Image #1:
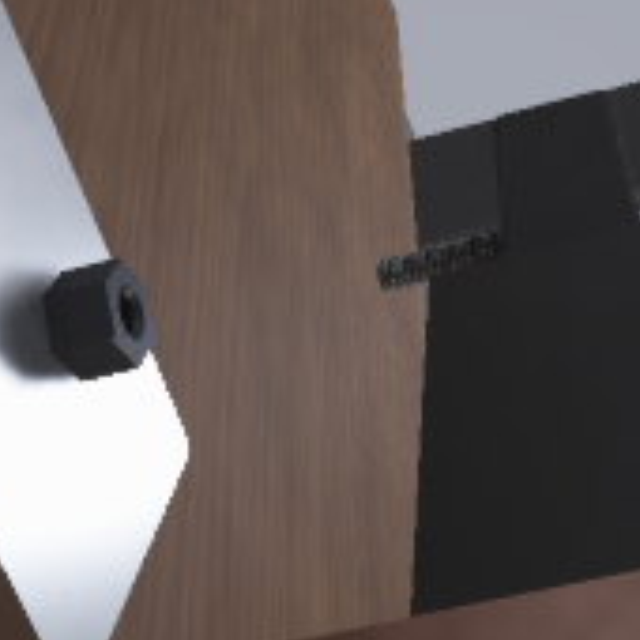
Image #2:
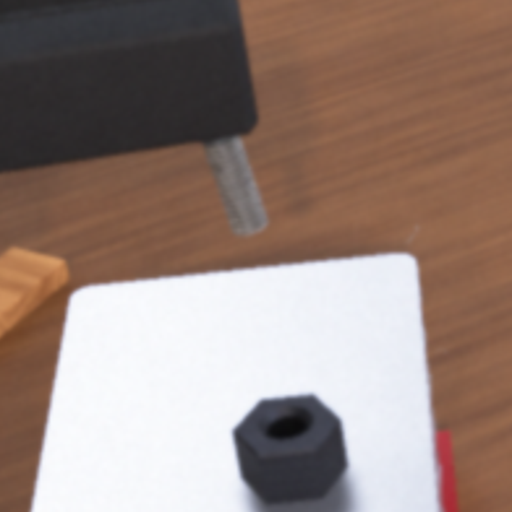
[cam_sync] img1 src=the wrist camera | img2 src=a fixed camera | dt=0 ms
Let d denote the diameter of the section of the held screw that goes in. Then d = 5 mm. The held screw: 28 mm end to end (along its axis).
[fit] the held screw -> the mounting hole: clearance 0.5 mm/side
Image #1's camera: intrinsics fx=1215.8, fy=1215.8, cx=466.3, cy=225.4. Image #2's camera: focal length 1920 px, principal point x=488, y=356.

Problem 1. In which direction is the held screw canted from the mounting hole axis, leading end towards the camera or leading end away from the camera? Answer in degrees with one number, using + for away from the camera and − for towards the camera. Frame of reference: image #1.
9

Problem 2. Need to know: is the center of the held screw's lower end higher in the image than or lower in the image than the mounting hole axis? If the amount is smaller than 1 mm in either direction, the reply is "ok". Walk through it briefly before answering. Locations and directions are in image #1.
Leading end at x=383, y=276, mounting hole at x=131, y=312
Gap along the axis ≈ 35.7 mm
Pushed straight in, it lands at x=142, y=335
Its miss has a component of 25.3 px down in the image
Scale that way ≈ 7.1 px/mm
Offset = 25.3 / 7.1 = 3.6 mm
=> lower

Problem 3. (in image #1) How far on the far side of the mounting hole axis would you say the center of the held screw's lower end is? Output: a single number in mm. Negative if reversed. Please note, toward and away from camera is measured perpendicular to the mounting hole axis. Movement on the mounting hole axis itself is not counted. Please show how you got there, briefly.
Image #1: leading end at x=383, y=276, mounting hole at x=131, y=312
Image #2: leading end at x=250, y=226, mounting hole at x=285, y=422
Let g be the gap along the axis, d the offset away from image #1's camera, and s the offset downward in image #1
s ≈ 3.6 mm
In image #1 it looks 33.5 mm out along the axis: 0.92 g + 0.39 d = 33.5
In image #2 it looks -0.1 mm across the axis (right is positive): 0.88 d - 0.48 s = -0.1
Solving: g = 35.6 mm, d = 1.8 mm
=> 1.8

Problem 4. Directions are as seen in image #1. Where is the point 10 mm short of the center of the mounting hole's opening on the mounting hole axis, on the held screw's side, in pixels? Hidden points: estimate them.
x=198, y=295

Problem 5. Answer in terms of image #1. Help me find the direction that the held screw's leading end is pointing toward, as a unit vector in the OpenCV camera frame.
[-0.93, 0.24, 0.28]

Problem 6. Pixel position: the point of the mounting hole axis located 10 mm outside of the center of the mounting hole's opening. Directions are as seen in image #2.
x=276, y=366

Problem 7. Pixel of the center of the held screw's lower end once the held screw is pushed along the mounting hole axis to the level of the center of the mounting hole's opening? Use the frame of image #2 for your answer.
x=288, y=439

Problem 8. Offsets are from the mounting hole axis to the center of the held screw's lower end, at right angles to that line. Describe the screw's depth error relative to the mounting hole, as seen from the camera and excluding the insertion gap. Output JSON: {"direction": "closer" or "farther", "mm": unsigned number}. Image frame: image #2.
{"direction": "closer", "mm": 4.0}

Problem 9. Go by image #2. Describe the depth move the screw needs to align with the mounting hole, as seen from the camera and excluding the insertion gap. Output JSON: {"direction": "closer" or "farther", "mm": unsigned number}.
{"direction": "farther", "mm": 4.0}
